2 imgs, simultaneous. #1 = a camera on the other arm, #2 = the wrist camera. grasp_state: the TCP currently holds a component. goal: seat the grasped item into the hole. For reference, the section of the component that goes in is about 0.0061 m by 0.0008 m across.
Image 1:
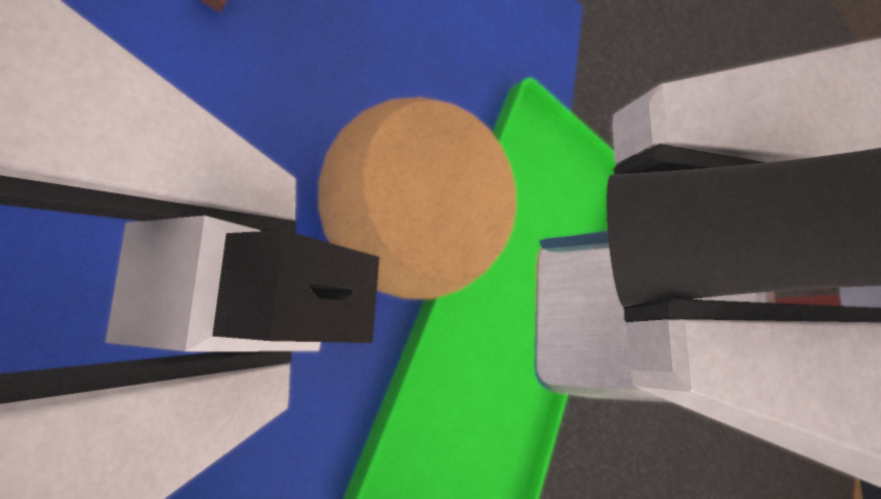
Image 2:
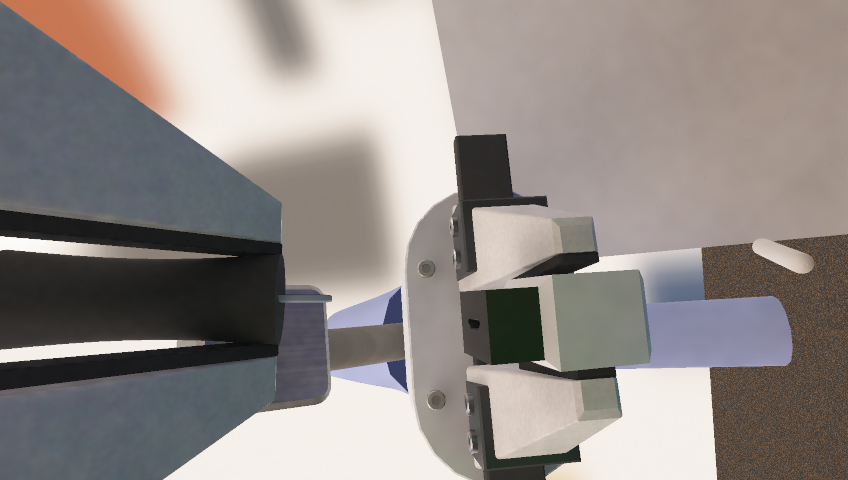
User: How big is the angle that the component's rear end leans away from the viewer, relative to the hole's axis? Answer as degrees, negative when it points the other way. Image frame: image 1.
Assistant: 2
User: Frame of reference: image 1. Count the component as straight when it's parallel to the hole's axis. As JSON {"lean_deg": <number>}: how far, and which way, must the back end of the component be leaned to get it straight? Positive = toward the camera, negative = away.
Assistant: {"lean_deg": 2}
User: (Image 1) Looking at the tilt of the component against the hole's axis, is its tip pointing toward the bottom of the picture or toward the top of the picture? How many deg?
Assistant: 4° down
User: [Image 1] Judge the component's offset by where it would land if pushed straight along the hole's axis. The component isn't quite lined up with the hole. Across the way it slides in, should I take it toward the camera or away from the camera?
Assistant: toward
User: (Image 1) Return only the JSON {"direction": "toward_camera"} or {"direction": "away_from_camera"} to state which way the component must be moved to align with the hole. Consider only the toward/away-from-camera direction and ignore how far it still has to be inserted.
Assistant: {"direction": "toward_camera"}
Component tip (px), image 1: [546, 247]
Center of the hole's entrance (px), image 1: [332, 292]
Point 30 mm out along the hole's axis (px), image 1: [638, 298]
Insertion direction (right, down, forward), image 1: [-0.88, 0.03, 0.47]
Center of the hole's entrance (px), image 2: [473, 324]
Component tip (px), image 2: [331, 298]
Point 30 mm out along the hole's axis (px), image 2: [269, 340]
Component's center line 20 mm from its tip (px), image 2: [172, 299]
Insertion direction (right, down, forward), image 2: [0.98, -0.05, 0.17]
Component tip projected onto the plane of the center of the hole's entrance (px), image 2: [481, 288]
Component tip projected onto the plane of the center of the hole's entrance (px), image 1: [369, 251]
